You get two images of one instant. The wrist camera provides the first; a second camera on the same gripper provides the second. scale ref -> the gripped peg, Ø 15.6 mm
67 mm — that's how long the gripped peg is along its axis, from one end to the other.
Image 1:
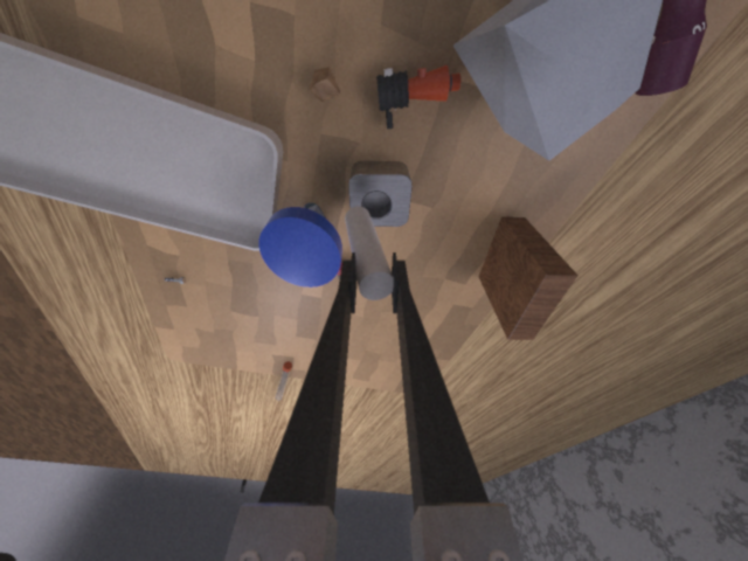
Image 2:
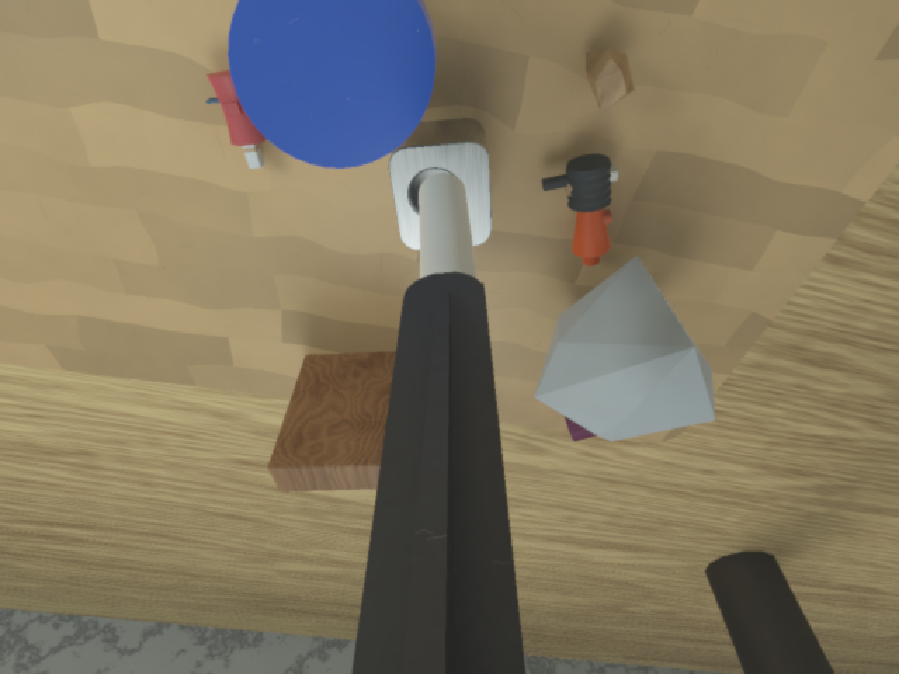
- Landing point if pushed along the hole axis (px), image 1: [359, 200]
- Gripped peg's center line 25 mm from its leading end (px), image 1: [363, 238]

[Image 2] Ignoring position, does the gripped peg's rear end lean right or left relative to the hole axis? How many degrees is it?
Right, 3°

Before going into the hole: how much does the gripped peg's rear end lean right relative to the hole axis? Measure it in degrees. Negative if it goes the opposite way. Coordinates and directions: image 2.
3
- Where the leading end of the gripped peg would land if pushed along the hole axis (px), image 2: [443, 163]
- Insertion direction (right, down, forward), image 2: [0.00, -0.65, 0.76]
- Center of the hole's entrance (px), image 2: [435, 195]
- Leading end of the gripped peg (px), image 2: [442, 194]

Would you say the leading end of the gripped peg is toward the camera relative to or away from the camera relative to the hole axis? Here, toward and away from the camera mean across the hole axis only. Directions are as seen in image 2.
Toward

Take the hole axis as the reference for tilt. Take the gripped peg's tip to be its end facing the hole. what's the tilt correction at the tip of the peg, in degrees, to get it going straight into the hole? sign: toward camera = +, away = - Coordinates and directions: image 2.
-10°
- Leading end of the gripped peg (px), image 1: [357, 218]
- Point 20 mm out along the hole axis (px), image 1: [376, 219]
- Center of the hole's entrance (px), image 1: [376, 205]
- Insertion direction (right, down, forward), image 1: [0.00, -0.65, 0.76]
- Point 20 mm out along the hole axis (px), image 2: [434, 218]

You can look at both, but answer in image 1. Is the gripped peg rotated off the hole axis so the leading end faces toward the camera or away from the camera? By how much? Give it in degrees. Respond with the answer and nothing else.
Away, 3°

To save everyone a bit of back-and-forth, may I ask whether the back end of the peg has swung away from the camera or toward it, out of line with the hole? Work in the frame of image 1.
Toward
